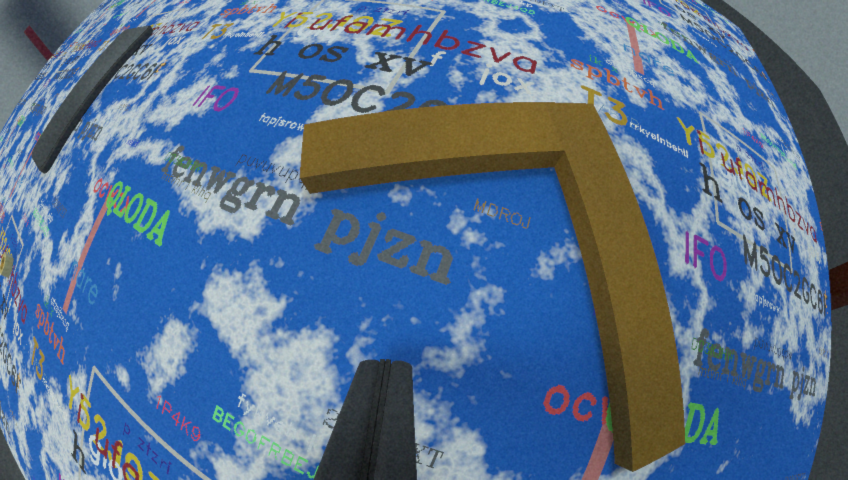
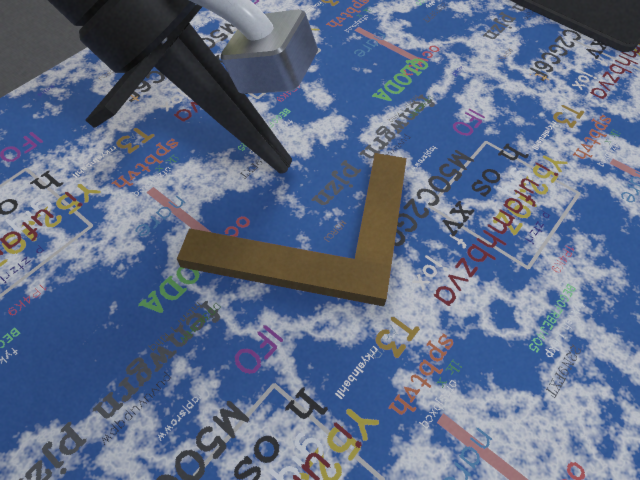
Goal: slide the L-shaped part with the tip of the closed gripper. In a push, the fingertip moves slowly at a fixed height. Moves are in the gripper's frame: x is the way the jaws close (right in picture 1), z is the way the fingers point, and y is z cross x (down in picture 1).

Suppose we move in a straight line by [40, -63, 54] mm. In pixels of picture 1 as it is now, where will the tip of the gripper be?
[508, 120]

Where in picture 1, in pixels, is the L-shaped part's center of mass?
[547, 213]

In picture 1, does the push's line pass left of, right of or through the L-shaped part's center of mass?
Left of it

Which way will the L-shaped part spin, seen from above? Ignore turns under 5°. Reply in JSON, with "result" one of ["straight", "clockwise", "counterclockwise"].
{"result": "clockwise"}
